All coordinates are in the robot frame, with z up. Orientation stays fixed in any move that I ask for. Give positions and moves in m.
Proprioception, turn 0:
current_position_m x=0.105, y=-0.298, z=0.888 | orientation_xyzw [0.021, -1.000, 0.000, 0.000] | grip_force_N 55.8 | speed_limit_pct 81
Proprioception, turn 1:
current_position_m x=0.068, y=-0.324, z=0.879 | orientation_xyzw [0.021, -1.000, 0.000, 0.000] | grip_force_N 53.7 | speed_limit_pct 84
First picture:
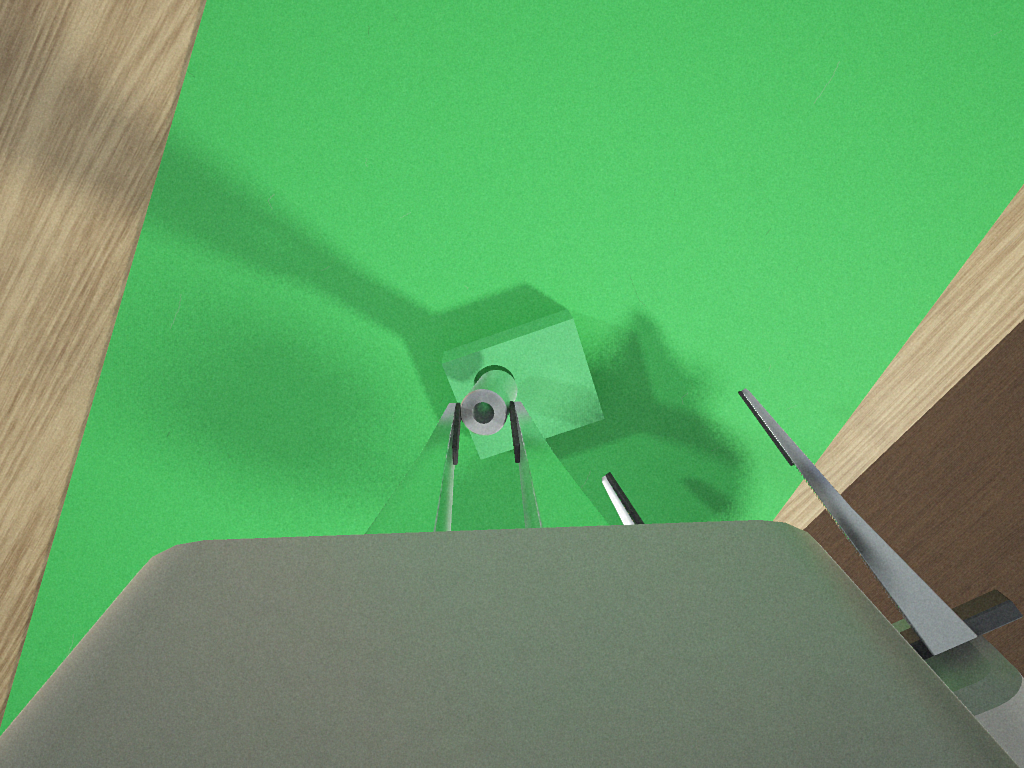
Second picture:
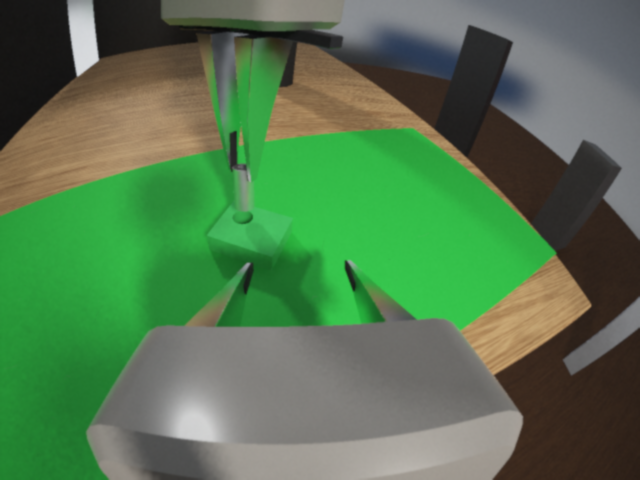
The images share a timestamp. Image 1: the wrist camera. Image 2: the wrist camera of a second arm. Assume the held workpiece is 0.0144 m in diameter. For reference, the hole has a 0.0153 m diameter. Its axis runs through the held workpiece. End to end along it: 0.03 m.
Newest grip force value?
53.7 N

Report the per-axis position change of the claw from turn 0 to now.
x=-0.037, y=-0.026, z=-0.009

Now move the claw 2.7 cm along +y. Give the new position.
x=0.068, y=-0.297, z=0.879
